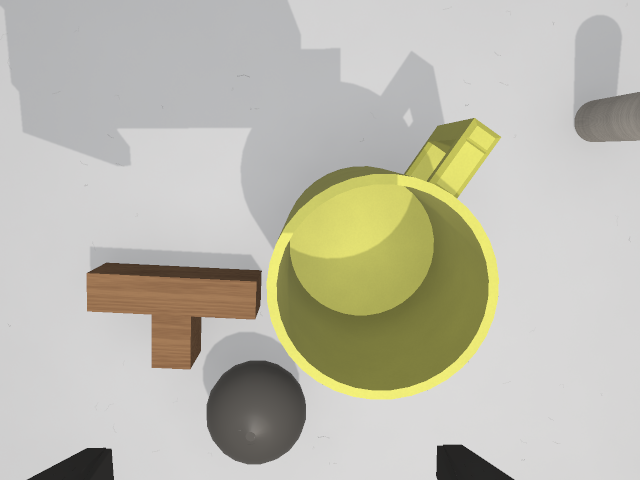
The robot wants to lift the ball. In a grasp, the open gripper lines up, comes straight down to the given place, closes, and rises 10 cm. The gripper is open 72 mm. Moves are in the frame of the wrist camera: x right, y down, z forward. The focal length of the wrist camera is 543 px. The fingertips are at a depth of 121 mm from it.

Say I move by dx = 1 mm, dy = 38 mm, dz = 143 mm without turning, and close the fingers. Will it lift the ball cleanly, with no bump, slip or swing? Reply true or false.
false
